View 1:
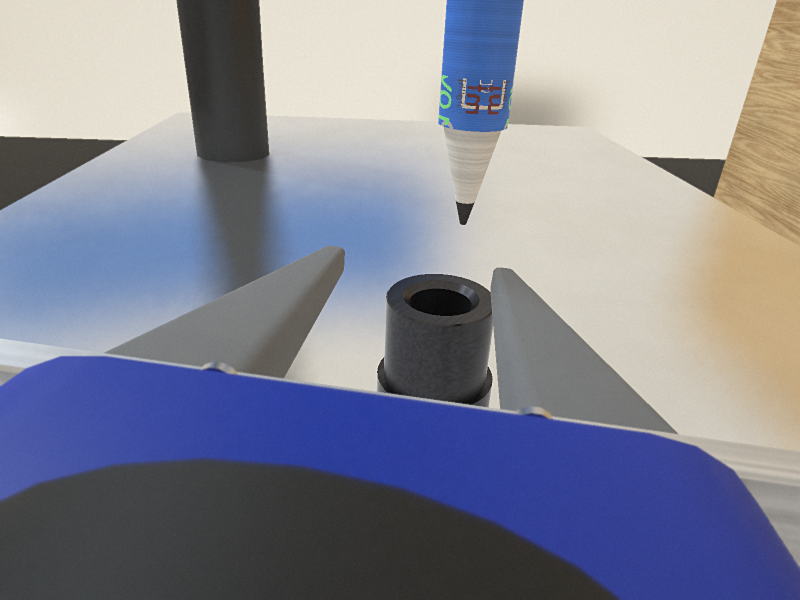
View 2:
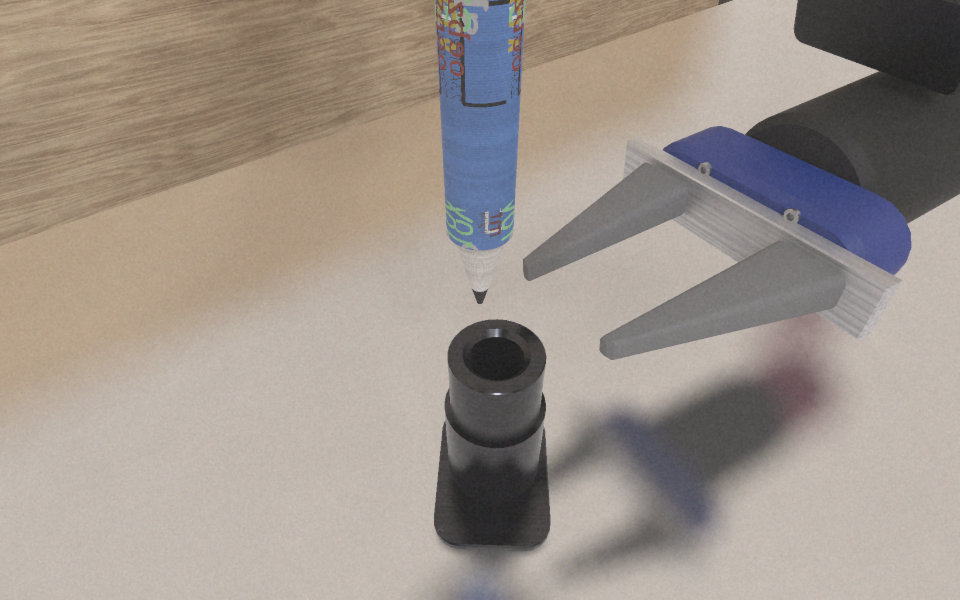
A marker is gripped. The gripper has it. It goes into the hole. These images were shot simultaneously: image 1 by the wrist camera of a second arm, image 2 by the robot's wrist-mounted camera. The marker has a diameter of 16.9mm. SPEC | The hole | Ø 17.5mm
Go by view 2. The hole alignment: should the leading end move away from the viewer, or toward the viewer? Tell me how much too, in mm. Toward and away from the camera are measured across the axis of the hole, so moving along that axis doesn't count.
Toward, 2 mm
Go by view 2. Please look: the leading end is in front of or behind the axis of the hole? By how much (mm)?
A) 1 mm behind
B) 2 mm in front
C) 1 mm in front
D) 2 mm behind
D
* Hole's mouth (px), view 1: (441, 296)
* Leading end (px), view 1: (463, 223)
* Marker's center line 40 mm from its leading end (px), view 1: (479, 60)
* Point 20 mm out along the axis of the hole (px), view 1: (446, 229)
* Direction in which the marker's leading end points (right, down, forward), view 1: [-0.04, 0.88, 0.47]
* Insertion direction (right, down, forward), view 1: [-0.04, 0.88, 0.47]
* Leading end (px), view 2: (480, 302)
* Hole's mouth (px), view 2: (496, 353)
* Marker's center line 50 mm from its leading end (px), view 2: (480, 140)
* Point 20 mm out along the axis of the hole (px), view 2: (498, 307)
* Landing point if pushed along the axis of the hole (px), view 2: (480, 349)
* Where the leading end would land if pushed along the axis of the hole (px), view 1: (456, 292)
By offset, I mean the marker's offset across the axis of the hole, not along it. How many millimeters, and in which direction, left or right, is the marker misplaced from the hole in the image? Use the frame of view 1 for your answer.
4 mm, right
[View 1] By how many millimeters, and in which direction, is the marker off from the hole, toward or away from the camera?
4 mm away from the camera
